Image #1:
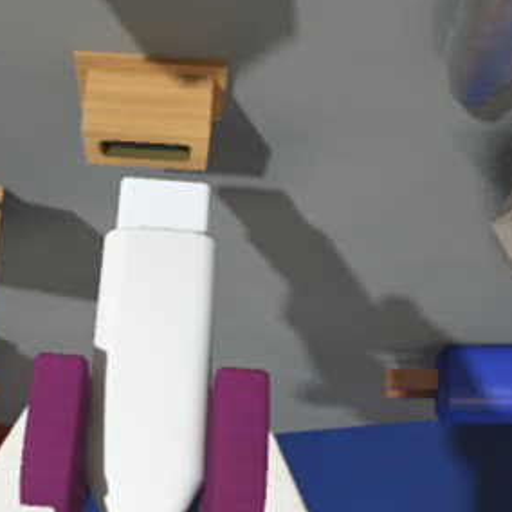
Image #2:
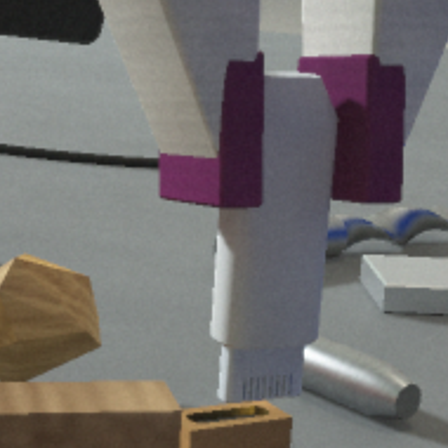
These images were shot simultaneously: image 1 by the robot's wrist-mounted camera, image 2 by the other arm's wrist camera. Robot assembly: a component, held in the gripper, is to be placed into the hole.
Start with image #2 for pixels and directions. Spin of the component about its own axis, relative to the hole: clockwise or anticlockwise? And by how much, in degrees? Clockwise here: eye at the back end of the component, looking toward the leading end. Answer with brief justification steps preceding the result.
Across its leading end, its midline runs from (221, 400) to (297, 392)
Matched to the hole, that would run from (221, 400) to (296, 391)
So it's rolled about 2° clockwise
=> 2° clockwise
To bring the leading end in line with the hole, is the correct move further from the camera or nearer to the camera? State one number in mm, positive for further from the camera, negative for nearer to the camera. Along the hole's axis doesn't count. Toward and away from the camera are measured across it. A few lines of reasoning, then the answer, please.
Image #2: leading end at (259, 396), hole at (228, 414)
Image #1: leading end at (166, 186), hole at (145, 151)
Let g be the gap along the axis, d the offset away from image #2's camera, and s the offset to the right in image #2
s ≈ 4.7 mm
In image #2 it looks 3.2 mm out along the axis: 0.94 g + 0.33 d = 3.2
In image #1 it looks 4.9 mm out along the axis: 0.85 g - 0.47 d + 0.25 s = 4.9
Solving: g = 3.8 mm, d = -1.1 mm
=> 1.1
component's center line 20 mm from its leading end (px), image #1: (156, 309)
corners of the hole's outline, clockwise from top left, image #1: (97, 139), (193, 145), (192, 162), (99, 156)
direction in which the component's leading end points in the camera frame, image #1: [0.08, -0.96, 0.26]
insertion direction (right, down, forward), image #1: [0.08, -0.96, 0.26]
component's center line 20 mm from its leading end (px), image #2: (269, 272)
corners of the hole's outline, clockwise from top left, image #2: (181, 414), (259, 404), (274, 414), (196, 424)
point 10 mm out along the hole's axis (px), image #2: (232, 354)
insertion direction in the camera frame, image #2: [-0.08, 0.95, 0.30]
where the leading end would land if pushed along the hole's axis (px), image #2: (257, 419)
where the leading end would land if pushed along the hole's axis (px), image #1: (168, 164)
